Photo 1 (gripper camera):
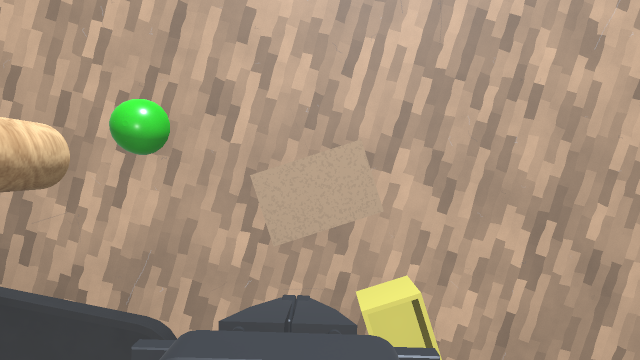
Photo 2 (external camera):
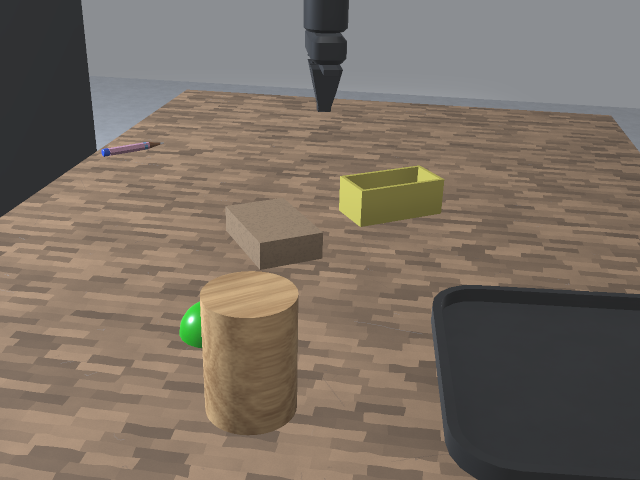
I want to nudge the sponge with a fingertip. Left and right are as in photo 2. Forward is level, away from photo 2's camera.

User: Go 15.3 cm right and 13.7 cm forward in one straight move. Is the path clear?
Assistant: Yes
